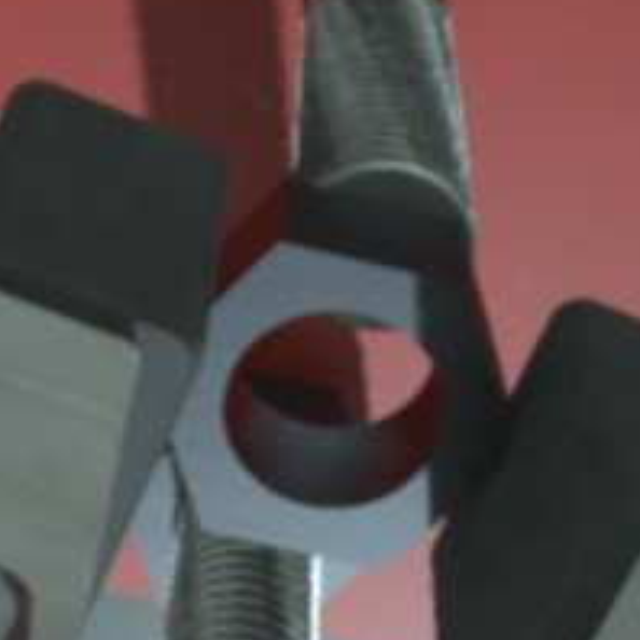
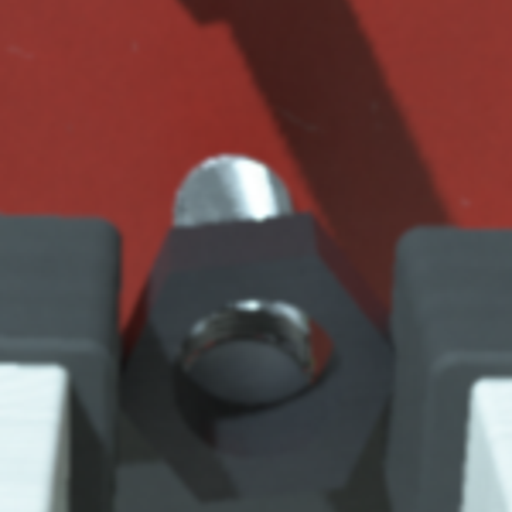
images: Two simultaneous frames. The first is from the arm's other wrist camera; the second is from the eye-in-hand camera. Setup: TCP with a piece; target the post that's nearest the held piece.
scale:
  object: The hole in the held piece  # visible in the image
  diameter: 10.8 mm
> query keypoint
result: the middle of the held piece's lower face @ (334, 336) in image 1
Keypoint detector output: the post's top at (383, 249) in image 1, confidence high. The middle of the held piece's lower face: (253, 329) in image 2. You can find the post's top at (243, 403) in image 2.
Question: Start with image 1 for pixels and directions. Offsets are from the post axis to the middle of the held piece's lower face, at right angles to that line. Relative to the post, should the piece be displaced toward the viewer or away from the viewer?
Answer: Toward the viewer
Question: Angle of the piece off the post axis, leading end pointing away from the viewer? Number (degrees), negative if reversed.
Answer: 0
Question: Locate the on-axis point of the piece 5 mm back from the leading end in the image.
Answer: (333, 379)
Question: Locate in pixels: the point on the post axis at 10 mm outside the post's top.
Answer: (387, 333)
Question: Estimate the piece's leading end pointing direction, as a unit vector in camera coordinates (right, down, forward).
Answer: [0.00, -0.37, 0.93]
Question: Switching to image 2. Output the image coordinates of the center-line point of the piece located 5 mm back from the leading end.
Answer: (255, 359)
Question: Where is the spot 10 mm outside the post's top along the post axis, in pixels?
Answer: (247, 469)
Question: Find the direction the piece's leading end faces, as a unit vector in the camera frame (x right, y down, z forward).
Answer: [0.01, -0.33, 0.94]
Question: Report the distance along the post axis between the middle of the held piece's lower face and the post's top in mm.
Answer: 0 mm
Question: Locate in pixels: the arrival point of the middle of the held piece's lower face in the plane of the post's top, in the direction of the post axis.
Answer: (253, 328)
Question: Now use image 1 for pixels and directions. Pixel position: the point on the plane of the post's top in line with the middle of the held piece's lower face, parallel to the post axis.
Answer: (334, 335)
